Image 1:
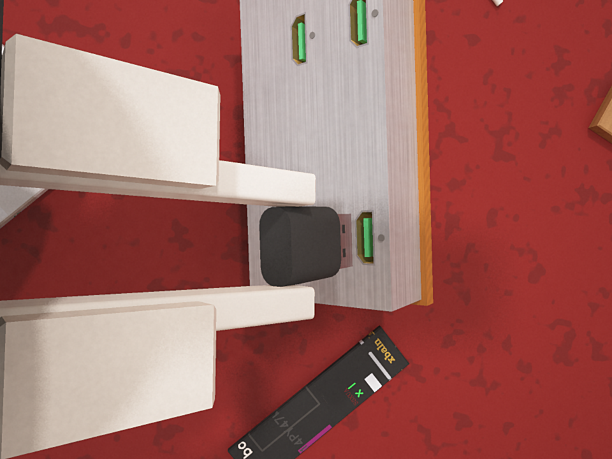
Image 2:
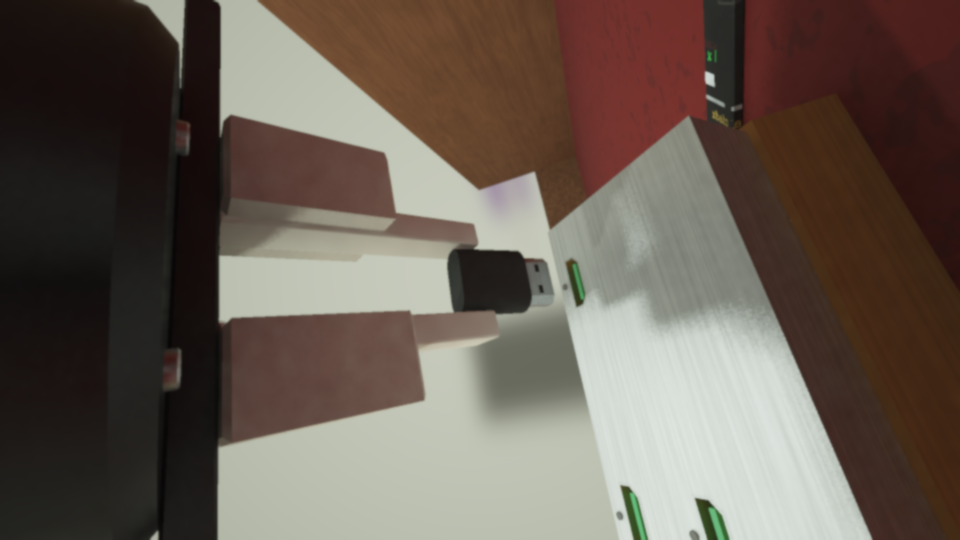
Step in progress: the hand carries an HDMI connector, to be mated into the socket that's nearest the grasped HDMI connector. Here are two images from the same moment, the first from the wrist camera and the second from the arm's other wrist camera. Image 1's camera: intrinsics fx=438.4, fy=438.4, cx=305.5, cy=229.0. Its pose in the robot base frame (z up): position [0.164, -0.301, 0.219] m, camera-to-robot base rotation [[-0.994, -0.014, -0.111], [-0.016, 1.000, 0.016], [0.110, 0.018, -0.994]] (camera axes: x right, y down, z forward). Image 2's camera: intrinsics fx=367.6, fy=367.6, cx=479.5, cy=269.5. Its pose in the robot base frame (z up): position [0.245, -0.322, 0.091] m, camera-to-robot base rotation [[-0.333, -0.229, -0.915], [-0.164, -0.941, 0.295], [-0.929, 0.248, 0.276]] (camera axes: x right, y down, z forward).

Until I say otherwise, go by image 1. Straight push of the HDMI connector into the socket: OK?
Yes. It's lined up and straight, so guide it straight in.

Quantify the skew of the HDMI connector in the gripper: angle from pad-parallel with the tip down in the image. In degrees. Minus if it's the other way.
-4
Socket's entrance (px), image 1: (364, 237)
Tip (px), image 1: (345, 240)
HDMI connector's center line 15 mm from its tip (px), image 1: (312, 243)
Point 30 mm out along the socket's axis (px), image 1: (300, 244)
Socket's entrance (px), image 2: (576, 281)
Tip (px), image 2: (547, 281)
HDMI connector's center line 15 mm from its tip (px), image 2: (501, 281)
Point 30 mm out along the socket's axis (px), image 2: (487, 281)
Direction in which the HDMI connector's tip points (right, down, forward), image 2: [0.91, 0.01, 0.42]
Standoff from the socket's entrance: 10.5 mm
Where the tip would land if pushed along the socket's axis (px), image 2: (576, 281)
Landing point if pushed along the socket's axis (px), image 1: (364, 237)
